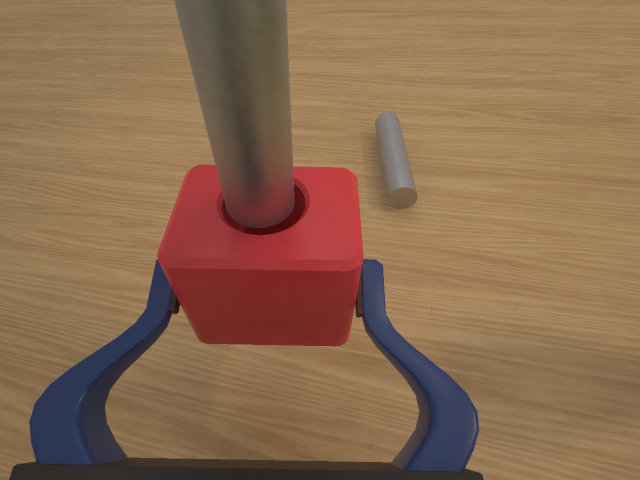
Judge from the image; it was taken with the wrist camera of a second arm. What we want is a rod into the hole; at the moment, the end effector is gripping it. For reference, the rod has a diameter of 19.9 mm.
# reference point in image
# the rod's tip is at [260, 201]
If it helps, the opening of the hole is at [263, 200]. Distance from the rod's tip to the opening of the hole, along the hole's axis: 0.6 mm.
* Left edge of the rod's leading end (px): [226, 205]
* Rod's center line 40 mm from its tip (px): [241, 69]
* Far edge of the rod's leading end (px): [257, 178]
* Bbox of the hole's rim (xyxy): [221, 173, 305, 231]
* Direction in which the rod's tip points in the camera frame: [-0.02, 0.60, 0.80]
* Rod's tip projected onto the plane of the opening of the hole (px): [260, 203]
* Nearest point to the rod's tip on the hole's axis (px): [263, 198]

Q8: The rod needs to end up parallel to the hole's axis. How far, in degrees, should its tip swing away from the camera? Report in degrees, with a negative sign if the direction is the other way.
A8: -3.0

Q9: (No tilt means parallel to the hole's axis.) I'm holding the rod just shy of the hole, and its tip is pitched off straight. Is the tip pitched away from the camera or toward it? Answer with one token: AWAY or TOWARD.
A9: AWAY

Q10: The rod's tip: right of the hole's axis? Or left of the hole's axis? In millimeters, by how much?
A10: Left, 0.9 mm

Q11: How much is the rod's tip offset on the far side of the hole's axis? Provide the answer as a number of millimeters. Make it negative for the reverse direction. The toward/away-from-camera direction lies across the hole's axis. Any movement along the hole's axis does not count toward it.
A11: -1.0
